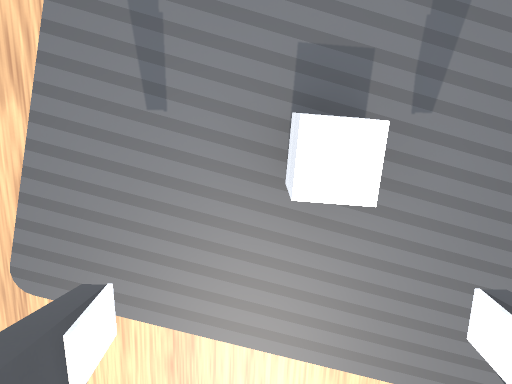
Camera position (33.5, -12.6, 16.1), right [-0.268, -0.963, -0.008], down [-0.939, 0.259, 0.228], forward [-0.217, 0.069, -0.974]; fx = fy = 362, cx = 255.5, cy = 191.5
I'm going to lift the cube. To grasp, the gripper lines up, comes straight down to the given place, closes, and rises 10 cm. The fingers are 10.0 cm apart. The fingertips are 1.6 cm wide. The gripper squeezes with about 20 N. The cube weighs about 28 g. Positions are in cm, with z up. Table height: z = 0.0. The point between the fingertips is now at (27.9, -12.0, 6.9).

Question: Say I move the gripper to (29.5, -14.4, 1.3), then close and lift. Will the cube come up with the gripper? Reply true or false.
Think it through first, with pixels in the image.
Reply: Open fingertips: (207, 188) and (445, 190)
Their height above the table: 1.3 cm
Way in: clear.
The fingers overlap it by 1.9 cm from their tips.
Width at the pads: 3.1 cm
Once gripped, the pads press on it head-on.
Weight: about 28 g
Center of mass: (330, 156), 1.3 cm horizontally from the middle of where it's gripped
The pads can hold that.
Answer: true

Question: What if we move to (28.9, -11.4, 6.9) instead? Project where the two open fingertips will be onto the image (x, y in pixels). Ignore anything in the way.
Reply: (83, 282) and (444, 287)

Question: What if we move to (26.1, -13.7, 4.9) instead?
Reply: (204, 311) and (496, 315)

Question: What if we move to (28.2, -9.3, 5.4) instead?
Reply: (54, 294) and (358, 298)

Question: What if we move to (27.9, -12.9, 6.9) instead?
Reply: (144, 301) and (501, 306)
